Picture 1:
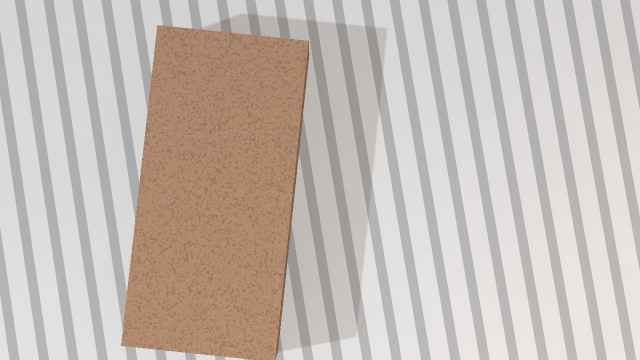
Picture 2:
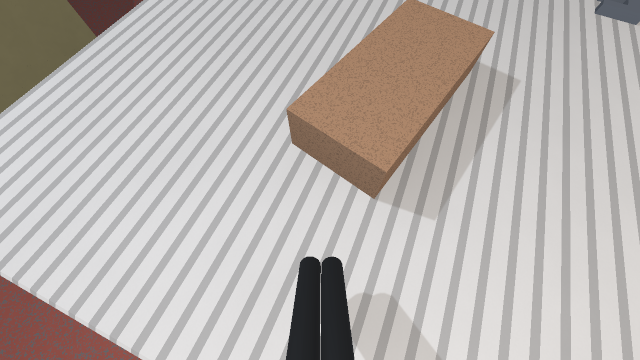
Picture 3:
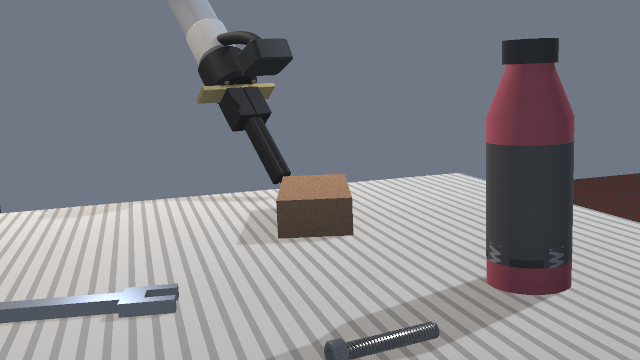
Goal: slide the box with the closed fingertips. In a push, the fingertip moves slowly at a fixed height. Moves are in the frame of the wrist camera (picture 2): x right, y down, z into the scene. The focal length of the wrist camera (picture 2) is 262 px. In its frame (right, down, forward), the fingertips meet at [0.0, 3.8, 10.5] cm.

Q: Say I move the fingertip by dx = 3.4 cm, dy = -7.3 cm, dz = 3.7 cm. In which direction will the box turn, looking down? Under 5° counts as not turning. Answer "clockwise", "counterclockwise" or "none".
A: none
